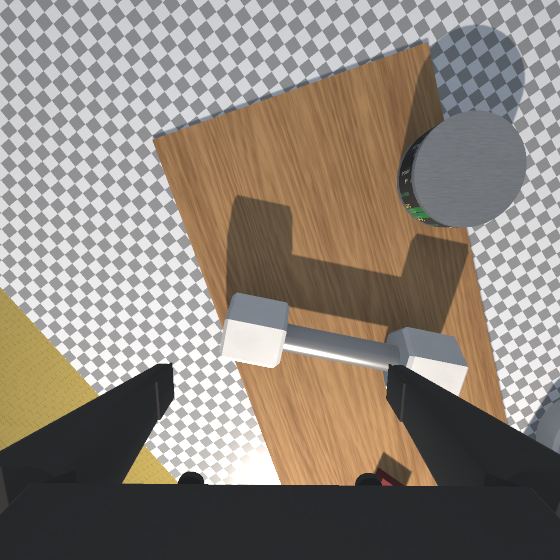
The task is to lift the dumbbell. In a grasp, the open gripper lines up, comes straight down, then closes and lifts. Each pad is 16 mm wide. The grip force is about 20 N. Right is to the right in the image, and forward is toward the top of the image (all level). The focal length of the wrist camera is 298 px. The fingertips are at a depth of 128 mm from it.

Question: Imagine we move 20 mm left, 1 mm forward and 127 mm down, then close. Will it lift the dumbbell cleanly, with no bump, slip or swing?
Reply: No

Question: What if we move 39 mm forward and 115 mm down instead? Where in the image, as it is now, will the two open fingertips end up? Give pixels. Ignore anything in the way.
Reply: (222, 259) and (339, 260)

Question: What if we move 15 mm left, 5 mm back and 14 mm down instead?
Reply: (153, 374) and (344, 375)

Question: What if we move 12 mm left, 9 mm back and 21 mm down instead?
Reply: (165, 375) and (347, 376)

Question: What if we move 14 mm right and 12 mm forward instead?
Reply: (204, 353) and (422, 354)

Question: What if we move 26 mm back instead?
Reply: (177, 434) and (383, 436)

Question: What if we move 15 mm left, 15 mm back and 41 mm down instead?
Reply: (175, 368) and (334, 369)

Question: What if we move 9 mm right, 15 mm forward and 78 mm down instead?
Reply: (226, 300) and (361, 301)
